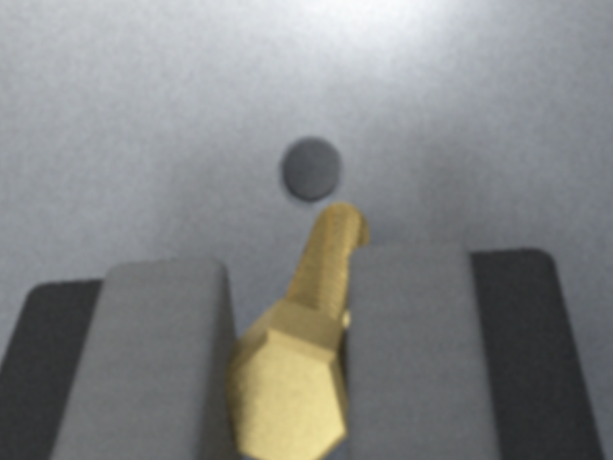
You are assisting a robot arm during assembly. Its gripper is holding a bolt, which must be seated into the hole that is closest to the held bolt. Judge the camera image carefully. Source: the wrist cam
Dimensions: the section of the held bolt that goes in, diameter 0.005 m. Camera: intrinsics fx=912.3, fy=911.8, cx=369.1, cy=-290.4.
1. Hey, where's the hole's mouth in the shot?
(310, 172)
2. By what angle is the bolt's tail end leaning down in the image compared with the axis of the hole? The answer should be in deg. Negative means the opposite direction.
13
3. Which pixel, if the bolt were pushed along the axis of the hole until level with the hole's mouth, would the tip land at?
(343, 211)
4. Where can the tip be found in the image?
(342, 230)
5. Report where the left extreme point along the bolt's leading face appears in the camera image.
(314, 228)
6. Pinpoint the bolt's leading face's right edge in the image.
(370, 232)
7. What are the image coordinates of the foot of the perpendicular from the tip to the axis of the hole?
(307, 188)
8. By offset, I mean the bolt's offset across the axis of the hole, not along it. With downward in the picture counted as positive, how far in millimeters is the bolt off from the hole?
+3.3 mm
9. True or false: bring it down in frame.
False
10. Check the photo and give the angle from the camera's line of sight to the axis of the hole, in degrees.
11
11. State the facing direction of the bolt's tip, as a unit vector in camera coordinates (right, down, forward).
[0.14, 0.07, 0.99]
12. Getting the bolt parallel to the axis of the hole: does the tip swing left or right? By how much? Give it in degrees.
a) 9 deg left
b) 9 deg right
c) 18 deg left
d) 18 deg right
a
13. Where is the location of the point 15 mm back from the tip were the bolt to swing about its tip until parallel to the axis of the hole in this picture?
(340, 286)
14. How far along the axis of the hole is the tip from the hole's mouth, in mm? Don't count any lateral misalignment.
Hard to tell when looking along the axis: probably 3 to 14 mm. A side view would help.
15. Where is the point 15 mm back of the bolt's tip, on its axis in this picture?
(306, 338)
